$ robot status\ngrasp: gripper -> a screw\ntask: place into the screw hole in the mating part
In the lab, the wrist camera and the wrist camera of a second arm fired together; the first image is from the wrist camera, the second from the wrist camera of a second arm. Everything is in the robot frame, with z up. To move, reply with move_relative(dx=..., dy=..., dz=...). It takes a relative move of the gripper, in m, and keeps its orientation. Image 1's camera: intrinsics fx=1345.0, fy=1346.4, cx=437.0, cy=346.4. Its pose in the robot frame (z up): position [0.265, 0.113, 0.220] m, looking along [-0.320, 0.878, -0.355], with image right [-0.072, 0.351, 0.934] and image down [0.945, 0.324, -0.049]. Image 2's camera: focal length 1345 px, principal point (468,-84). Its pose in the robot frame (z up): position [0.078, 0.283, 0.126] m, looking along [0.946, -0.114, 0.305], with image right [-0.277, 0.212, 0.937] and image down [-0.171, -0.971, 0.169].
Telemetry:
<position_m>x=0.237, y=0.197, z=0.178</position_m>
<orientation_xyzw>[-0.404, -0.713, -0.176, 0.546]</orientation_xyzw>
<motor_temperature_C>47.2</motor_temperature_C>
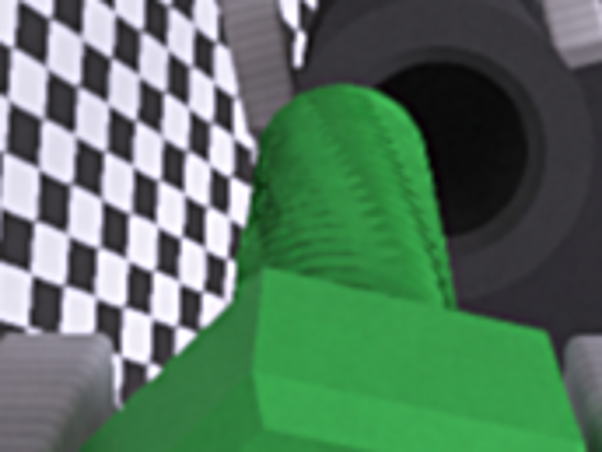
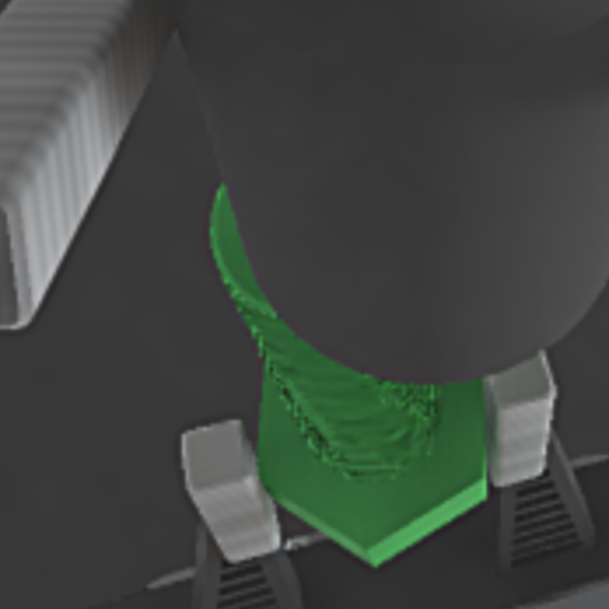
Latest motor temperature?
47.2 C
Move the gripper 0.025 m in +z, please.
move_relative(dx=0.000, dy=0.000, dz=0.025)
